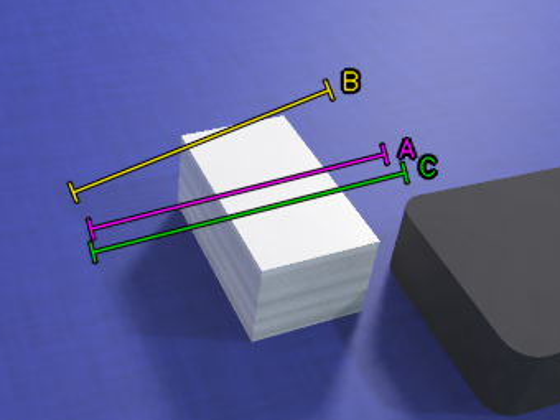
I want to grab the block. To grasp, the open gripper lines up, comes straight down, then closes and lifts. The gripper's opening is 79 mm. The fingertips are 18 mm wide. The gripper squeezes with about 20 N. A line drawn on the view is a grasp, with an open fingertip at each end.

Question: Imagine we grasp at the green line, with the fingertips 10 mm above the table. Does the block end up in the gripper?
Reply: Yes
